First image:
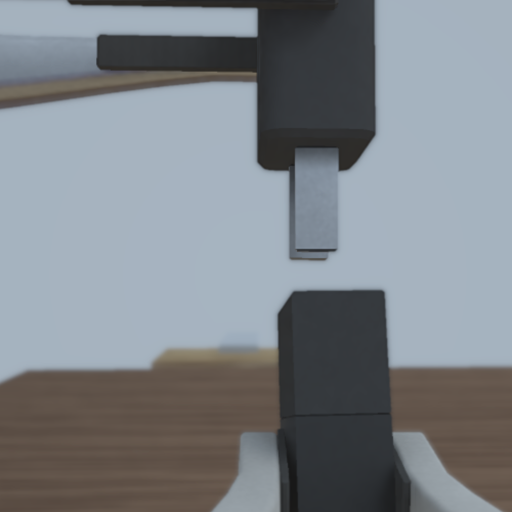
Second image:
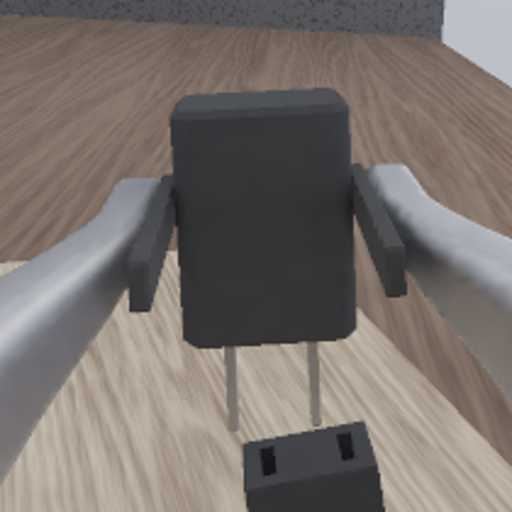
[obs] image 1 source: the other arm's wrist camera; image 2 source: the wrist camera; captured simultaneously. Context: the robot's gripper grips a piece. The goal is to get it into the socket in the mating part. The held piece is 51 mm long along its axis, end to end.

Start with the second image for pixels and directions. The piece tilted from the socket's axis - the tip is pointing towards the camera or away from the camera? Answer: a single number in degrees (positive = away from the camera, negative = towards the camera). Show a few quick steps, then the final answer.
Tip at x=274, y=419
50 mm back along its center line: x=259, y=104
If it were straight, that would be at x=225, y=109
The difference has a component of 1.3 px away from the camera
At about 1.33 px/mm, that's 1.3 / 1.33 = 1.0 mm
Its back end leans asin(1.0 / 50) = 1° that way, so its tip points towards the camera
So: -1

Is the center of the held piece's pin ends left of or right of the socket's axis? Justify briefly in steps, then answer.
Tip at x=274, y=419, socket at x=307, y=453
Gap along the axis ≈ 7.6 mm
Pushed straight in, it lands at x=281, y=463
Its miss has a component of 26.8 px left
Scale that way ≈ 6.33 px/mm
Offset = 26.8 / 6.33 = 4.2 mm
So: Left

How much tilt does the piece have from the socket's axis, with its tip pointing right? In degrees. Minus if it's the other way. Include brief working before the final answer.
Tip at x=274, y=419
50 mm back along its center line: x=259, y=104
If it were straight, that would be at x=225, y=109
The difference has a component of 34.6 px right
At about 6.73 px/mm, that's 34.6 / 6.73 = 5.1 mm
Its back end leans asin(5.1 / 50) = 6° that way, so its tip points left
So: -6

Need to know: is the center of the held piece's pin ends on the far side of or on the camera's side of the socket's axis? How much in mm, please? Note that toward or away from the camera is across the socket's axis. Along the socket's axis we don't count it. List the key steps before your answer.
The second image: tip at x=274, y=419, socket at x=307, y=453
The first image: tip at x=312, y=256, socket at x=326, y=301
Let g be the gap along the axis, d the offset away from the second image's camera, and s the offset to the right in the second image
s ≈ -4.2 mm
In the second image it looks 5.6 mm out along the axis: 0.83 g + 0.55 d + 0.01 s = 5.6
In the first image it looks -2.0 mm across the axis (right is positive): 0.99 d + 0.16 s = -2.0
Solving: g = 7.7 mm, d = -1.3 mm
So: Camera's side, 1.3 mm
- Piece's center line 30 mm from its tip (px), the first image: x=311, y=66
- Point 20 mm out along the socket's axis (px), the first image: x=321, y=171
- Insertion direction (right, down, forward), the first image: [0.02, 0.98, -0.18]
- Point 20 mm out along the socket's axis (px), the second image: x=289, y=336
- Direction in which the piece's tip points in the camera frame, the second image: [0.04, 0.99, 0.11]
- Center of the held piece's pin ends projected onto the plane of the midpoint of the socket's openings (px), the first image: x=314, y=305

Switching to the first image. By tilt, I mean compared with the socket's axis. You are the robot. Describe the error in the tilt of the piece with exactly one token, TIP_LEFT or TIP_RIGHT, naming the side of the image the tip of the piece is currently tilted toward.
TIP_LEFT

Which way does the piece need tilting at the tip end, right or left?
Right
